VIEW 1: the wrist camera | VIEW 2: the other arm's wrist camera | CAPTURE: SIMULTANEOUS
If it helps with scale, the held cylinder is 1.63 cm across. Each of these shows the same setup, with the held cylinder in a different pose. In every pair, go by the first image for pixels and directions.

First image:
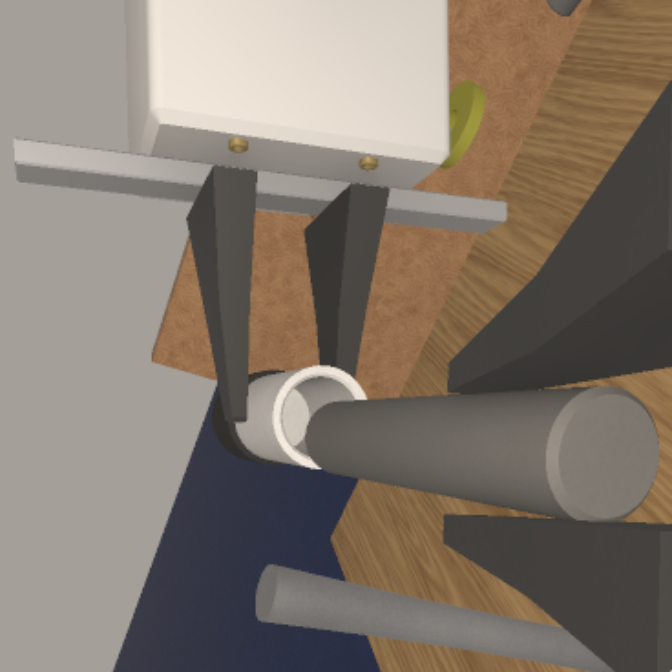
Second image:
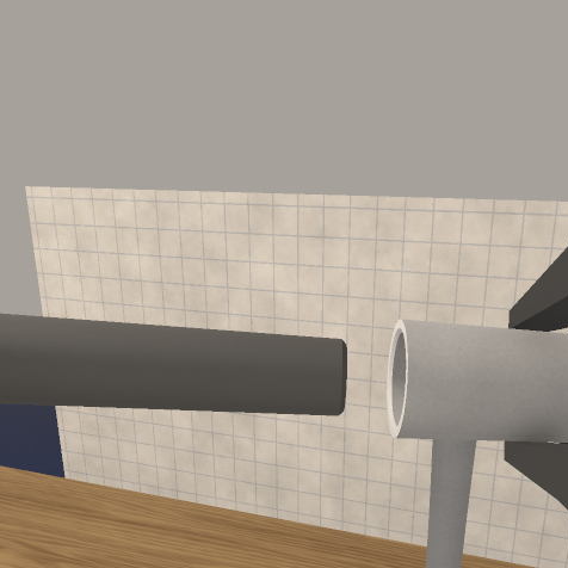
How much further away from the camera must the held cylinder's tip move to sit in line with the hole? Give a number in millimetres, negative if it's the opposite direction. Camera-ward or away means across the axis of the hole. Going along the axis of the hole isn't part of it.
0
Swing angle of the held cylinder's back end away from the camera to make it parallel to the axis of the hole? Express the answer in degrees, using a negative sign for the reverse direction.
0.0
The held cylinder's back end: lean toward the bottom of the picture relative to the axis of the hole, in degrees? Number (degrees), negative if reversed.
0.0
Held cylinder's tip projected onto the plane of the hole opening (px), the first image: (322, 436)

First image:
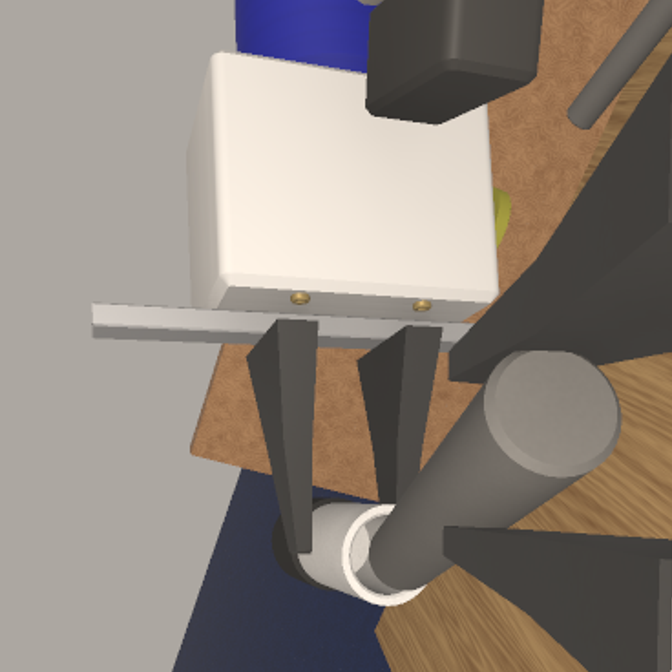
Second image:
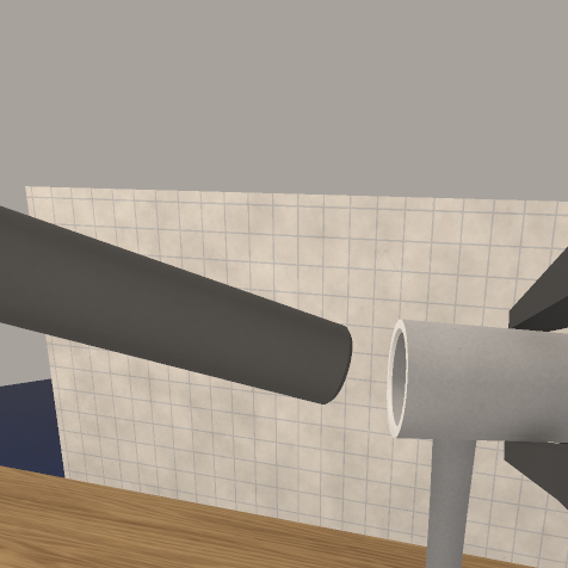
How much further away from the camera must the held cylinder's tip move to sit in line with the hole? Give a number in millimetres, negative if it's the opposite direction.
2
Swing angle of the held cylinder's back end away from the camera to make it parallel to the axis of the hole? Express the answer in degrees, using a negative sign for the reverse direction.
15.1
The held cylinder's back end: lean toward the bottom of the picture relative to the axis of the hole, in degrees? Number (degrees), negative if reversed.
-13.1
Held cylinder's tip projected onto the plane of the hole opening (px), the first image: (382, 551)

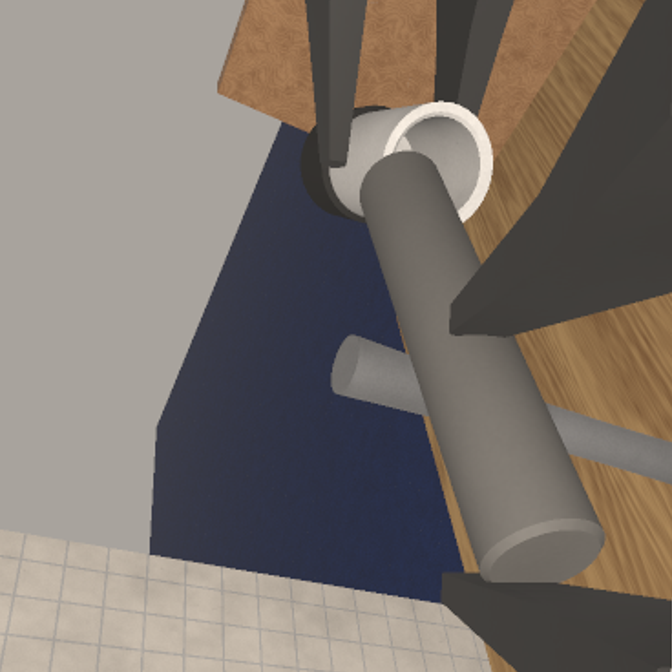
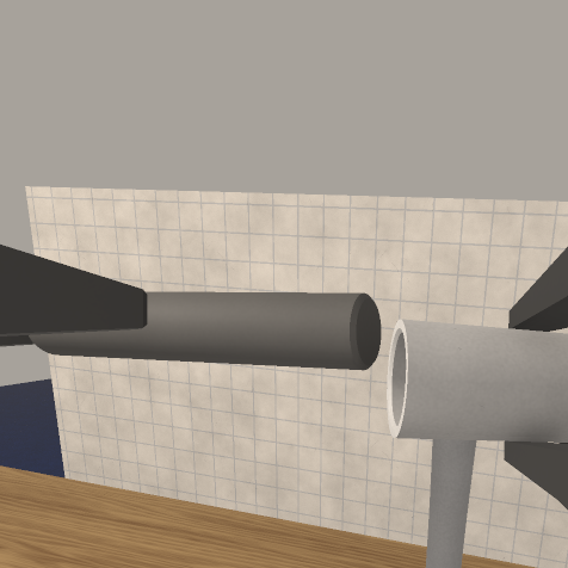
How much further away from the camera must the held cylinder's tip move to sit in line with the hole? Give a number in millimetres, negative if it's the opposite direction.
10
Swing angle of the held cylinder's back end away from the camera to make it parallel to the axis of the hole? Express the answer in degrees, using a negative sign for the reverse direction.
3.2
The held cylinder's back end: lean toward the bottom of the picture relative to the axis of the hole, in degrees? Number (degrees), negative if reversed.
28.3
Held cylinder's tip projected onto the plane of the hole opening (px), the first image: (389, 187)

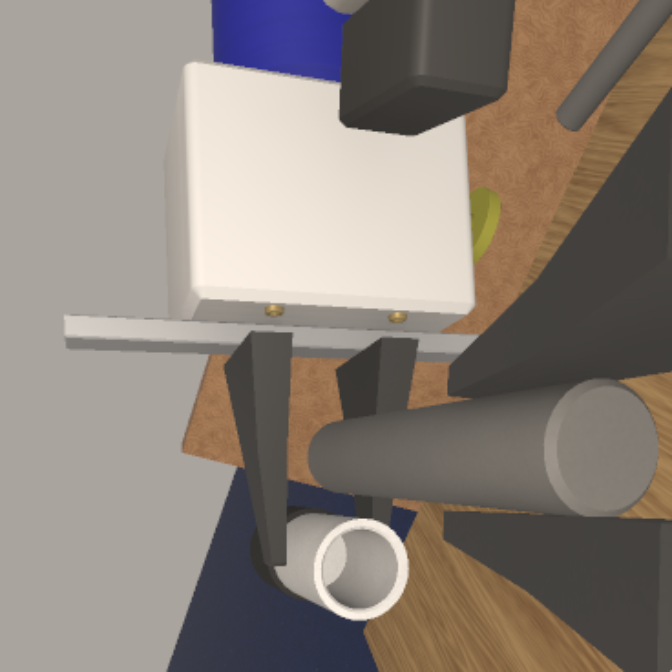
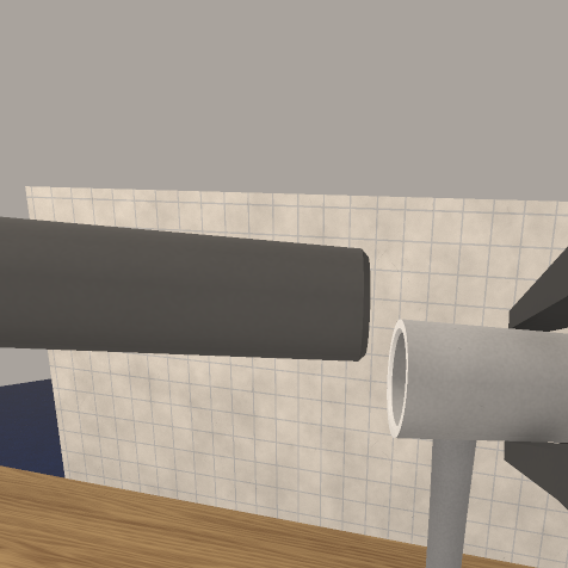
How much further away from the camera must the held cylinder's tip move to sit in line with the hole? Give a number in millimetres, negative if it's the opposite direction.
12
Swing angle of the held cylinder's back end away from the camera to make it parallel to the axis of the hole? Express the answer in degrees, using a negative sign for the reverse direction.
-1.5
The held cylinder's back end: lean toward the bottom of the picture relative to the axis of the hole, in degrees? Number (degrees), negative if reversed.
1.4
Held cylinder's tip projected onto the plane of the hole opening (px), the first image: (327, 458)
